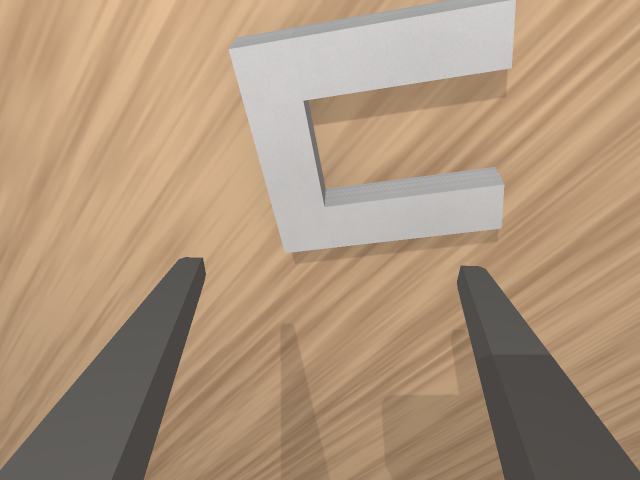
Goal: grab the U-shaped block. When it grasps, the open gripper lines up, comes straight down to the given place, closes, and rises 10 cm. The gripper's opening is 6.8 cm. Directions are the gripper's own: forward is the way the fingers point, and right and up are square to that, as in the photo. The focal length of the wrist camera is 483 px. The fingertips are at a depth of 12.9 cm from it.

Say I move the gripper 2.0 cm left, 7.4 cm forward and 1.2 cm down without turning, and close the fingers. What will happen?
It's held firmly, and lifts cleanly.

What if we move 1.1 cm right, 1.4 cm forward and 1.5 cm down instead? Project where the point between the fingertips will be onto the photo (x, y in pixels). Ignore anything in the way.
(367, 277)

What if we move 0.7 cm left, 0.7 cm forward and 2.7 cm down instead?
(306, 320)

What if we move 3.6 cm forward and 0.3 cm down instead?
(332, 205)
